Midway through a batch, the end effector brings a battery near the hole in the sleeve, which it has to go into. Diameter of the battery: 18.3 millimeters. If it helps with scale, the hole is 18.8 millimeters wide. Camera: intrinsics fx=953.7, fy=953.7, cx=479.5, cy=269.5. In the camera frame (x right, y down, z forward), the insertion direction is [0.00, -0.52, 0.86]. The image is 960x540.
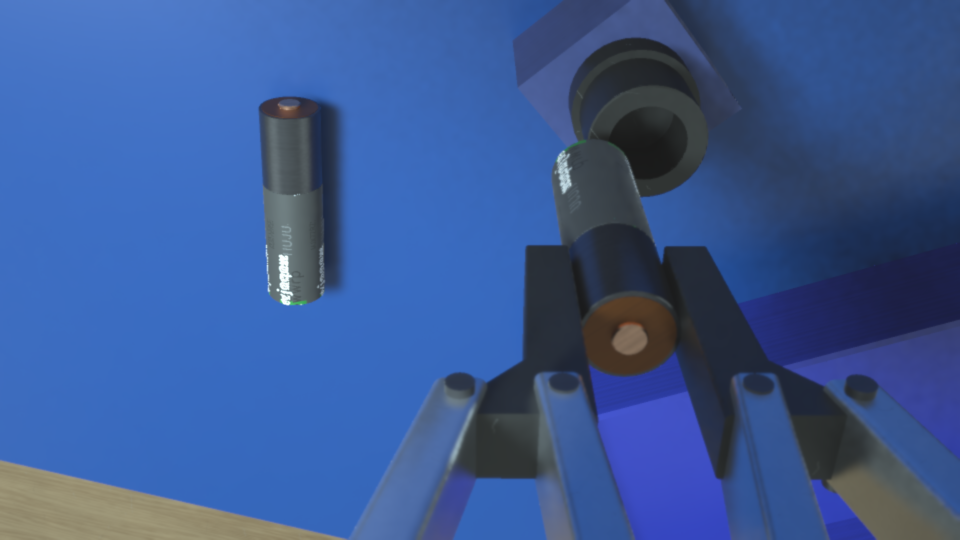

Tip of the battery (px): (590, 174)
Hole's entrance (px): (647, 143)
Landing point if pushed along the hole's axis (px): (587, 161)
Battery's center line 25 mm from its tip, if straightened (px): (602, 226)
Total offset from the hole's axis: 14.8 mm
